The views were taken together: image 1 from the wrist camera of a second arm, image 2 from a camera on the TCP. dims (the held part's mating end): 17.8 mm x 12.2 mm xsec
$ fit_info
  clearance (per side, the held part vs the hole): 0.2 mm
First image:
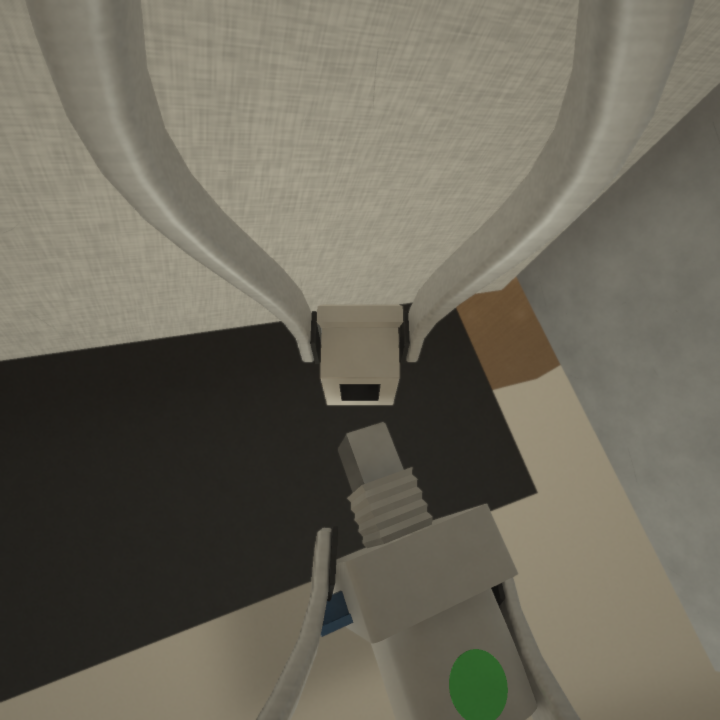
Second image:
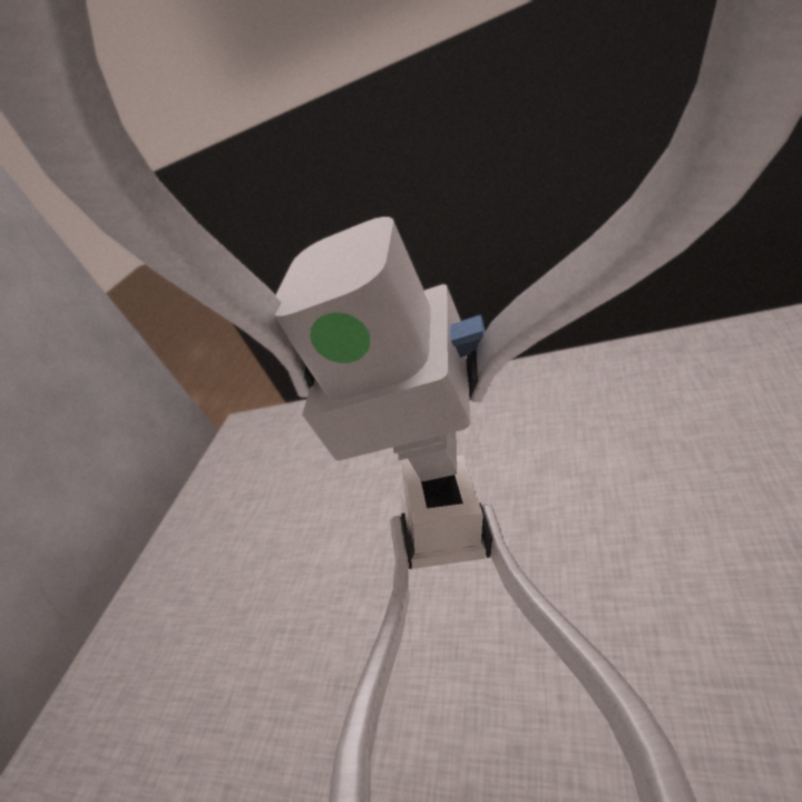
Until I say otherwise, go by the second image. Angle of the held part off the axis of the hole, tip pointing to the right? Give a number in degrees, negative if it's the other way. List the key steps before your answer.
Tip at (440, 458)
50 mm back along its center line: (377, 341)
If it were straight, that would be at (439, 325)
The difference has a component of 62.5 px to the left
At about 3.65 px/mm, that's 62.5 / 3.65 = 17.1 mm
Its back end leans asin(17.1 / 50) = 20° that way, so its tip points to the right
So: 20

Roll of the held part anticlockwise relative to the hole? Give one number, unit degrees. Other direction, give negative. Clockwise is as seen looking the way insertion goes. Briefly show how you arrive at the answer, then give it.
Across its tip, its midline runs from (423, 461) to (456, 454)
Matched to the hole, that would run from (424, 464) to (456, 451)
So it's rolled about 12° clockwise
So: -12

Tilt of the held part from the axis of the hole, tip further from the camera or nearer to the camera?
further

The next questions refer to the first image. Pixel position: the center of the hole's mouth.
(360, 392)

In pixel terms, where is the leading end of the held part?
(359, 435)

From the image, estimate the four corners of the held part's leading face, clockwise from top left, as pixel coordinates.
(346, 433), (383, 421), (371, 437), (338, 447)

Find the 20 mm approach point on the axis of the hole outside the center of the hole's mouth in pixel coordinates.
(360, 455)

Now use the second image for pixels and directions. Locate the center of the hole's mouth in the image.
(440, 486)

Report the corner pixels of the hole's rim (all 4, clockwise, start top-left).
(418, 470), (452, 465), (463, 503), (426, 508)

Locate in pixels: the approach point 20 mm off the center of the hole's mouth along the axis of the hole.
(439, 444)

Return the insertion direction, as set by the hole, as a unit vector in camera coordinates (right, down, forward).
[0.05, 0.79, 0.61]

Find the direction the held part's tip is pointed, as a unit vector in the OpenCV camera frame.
[0.39, 0.70, 0.59]

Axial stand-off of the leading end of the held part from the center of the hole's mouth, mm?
13.8 mm

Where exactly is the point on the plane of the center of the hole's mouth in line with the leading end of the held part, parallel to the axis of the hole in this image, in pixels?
(440, 486)

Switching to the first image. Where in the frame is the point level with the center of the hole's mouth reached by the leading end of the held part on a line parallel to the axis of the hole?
(359, 392)

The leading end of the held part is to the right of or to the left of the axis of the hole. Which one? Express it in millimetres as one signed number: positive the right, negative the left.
-0.1

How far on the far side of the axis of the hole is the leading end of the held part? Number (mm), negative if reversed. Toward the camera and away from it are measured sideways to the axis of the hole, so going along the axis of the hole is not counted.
0.0

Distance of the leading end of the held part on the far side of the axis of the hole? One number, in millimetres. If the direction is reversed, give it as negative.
0.0
